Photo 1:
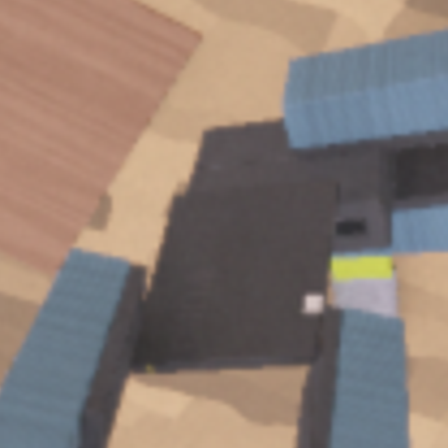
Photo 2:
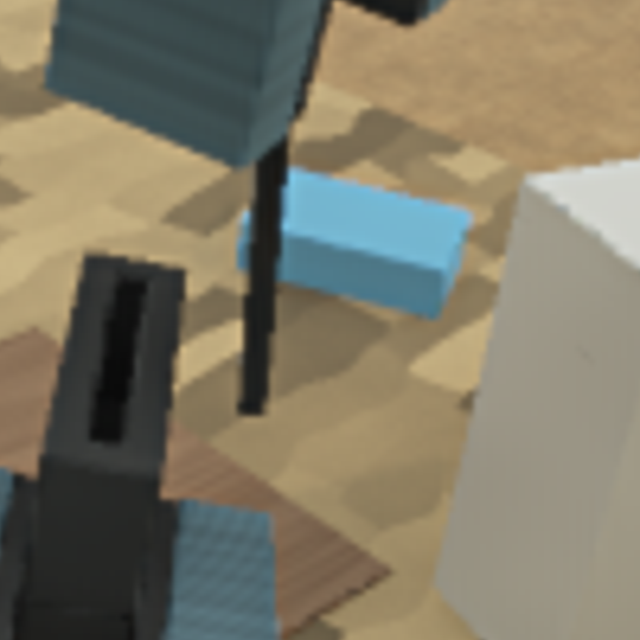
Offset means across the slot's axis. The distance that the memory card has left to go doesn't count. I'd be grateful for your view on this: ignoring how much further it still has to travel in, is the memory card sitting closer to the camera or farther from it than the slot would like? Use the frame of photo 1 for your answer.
closer
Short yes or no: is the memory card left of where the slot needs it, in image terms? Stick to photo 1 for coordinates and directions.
Yes
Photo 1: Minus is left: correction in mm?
5.0 mm
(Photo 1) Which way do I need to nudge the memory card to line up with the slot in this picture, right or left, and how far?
Right, 5.0 mm
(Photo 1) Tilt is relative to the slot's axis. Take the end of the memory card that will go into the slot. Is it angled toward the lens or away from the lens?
Toward the lens
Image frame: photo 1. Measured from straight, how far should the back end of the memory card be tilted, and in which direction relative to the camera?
7°, toward the camera
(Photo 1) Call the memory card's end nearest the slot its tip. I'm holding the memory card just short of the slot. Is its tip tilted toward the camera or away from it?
Toward the camera.
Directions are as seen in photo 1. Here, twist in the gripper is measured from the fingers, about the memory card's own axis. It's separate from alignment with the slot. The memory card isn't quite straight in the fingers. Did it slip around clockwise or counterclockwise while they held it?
It slipped around counterclockwise, 23 degrees.
